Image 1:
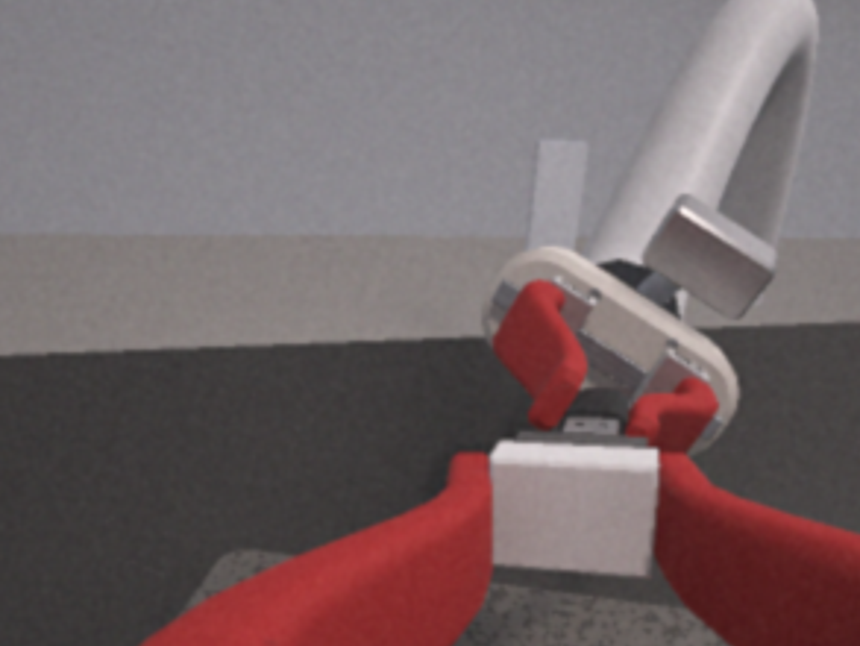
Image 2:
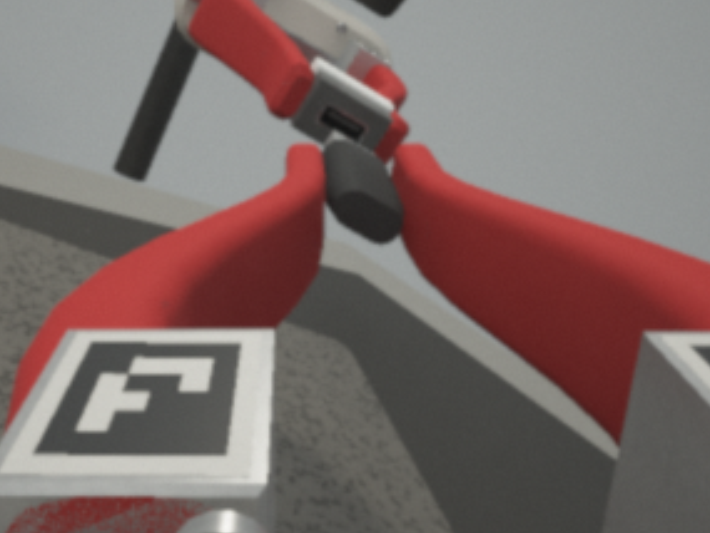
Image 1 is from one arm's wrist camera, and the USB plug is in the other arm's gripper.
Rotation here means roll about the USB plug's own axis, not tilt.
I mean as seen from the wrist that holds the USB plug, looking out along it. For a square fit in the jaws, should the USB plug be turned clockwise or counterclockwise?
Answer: counterclockwise
